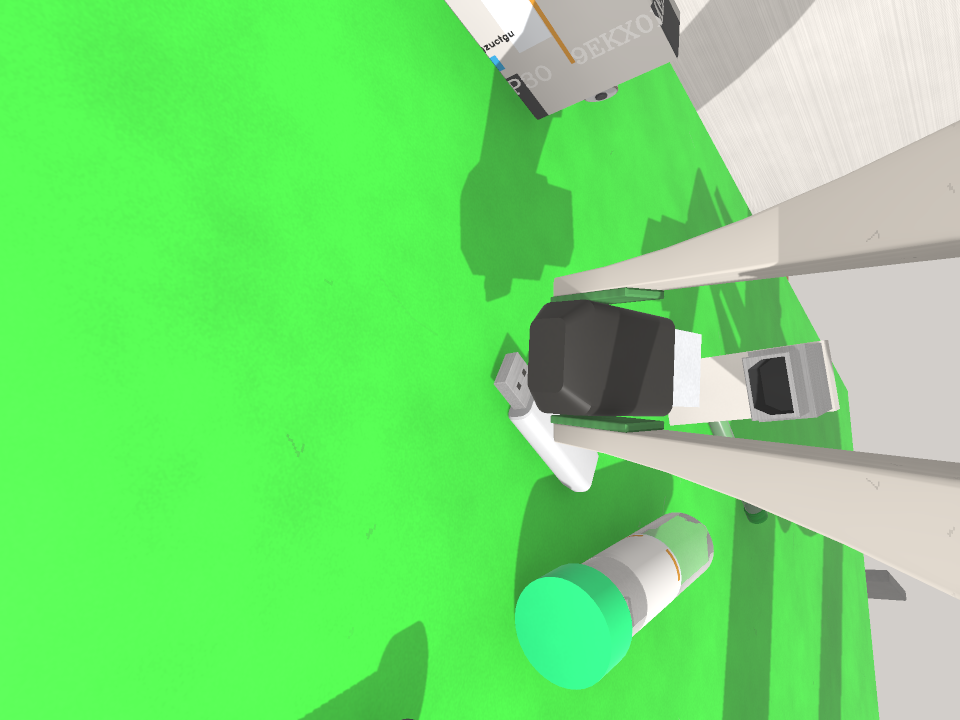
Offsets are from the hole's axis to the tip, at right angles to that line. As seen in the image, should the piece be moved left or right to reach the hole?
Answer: Right
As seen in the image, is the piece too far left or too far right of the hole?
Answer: Too far left
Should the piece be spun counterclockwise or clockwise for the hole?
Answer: Counterclockwise
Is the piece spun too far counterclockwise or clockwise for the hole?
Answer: Clockwise
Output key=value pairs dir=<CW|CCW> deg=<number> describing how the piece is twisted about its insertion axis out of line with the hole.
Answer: dir=CW deg=8.4
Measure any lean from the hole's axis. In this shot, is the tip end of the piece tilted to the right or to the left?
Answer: It's tilted to the right.
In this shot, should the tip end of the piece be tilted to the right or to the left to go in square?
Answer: It should be tilted to the left.
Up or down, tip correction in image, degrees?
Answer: Up 5.3°
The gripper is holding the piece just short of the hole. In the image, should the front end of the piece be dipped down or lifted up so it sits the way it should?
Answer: up
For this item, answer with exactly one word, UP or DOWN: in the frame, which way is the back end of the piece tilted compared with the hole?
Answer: UP
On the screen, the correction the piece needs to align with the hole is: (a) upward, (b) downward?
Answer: (b) downward
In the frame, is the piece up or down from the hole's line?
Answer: It's up from the line in the frame.
